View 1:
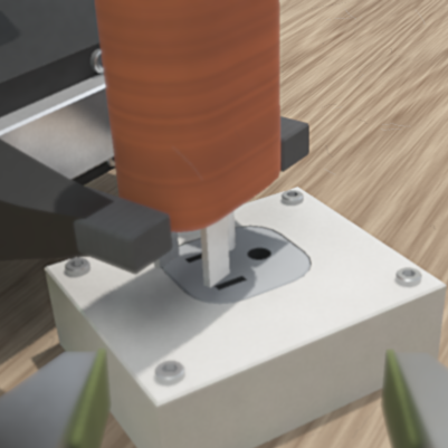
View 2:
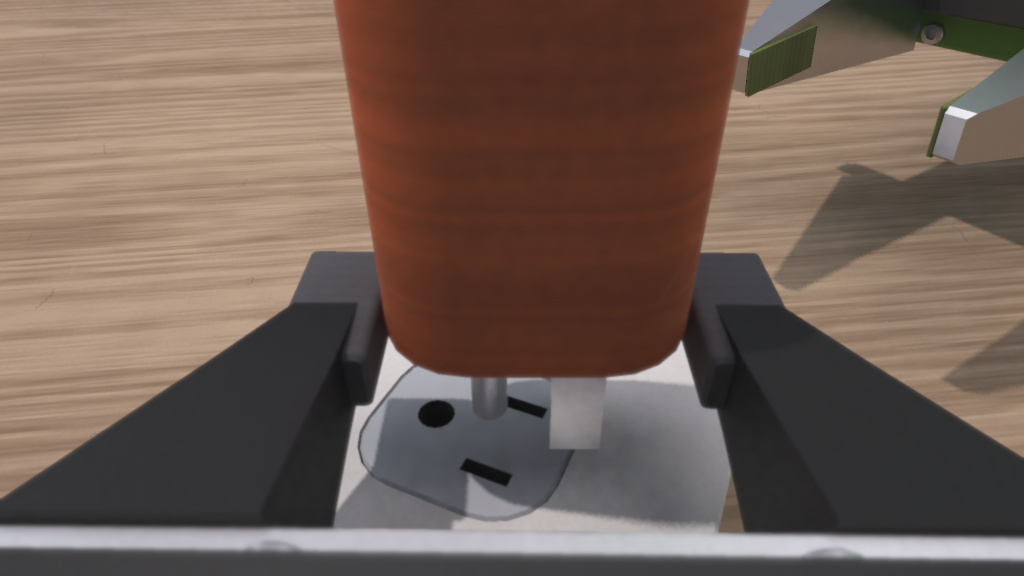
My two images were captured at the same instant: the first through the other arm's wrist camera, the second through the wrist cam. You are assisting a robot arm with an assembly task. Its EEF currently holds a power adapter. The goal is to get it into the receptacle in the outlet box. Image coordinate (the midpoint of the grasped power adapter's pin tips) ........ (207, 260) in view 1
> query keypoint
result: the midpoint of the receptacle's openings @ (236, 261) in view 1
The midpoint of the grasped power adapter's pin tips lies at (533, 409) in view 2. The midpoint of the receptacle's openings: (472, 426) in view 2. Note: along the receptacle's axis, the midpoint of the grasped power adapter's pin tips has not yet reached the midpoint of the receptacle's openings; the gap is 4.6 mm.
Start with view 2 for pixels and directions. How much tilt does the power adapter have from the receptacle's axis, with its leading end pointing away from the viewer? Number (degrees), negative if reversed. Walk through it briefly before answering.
If it were straight, the power adapter would be seen about 42° from end-on
It's seen about 43° from end-on
Its upper end leans 43 - 42 = 1° away from the viewer, so its leading end points toward the viewer
Final answer: -1

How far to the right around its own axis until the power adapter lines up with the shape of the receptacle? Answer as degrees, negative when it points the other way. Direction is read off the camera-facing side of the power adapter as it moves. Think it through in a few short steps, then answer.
Across its leading end, its midline runs from (473, 409) to (593, 409)
Matched to the receptacle, that would run from (479, 392) to (590, 427)
So it's rolled about 23° to the right
Final answer: -23

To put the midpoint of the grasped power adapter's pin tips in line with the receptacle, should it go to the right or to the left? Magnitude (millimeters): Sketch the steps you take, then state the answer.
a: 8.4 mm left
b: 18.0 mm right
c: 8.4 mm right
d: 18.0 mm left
Leading end at (533, 409), receptacle at (472, 426)
Gap along the axis ≈ 4.6 mm
Pushed straight in, it lands at (532, 431)
Its miss has a component of 59.7 px to the right
Scale that way ≈ 7.07 px/mm
Offset = 59.7 / 7.07 = 8.4 mm
Final answer: a

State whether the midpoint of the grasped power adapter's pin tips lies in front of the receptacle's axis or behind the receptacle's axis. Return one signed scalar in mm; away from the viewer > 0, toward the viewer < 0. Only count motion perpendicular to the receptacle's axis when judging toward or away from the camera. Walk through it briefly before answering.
View 2: leading end at (533, 409), receptacle at (472, 426)
View 1: leading end at (207, 260), receptacle at (236, 261)
Let g be the gap along the axis, d the offset away from view 2's camera, and s the offset to the right in view 2
s ≈ 8.4 mm
In view 2 it looks 1.7 mm out along the axis: 0.66 g + 0.75 d - 0.05 s = 1.7
In view 1 it looks 0.7 mm out along the axis: 0.85 g - 0.3 d - 0.43 s = 0.7
Solving: g = 4.6 mm, d = -1.2 mm
Final answer: -1.2

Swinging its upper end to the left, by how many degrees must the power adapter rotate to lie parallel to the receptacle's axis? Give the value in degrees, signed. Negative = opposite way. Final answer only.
0

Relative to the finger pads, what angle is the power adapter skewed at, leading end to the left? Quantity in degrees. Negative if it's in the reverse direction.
-1
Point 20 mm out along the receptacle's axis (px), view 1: (232, 177)
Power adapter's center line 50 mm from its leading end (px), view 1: (191, 11)
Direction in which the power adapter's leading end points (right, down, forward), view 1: [0.01, 0.83, 0.56]
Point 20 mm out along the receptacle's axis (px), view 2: (466, 318)
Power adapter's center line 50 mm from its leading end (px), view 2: (538, 31)
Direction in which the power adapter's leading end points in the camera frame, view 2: [0.02, 0.80, 0.60]
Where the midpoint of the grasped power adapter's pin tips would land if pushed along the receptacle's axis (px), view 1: (208, 279)
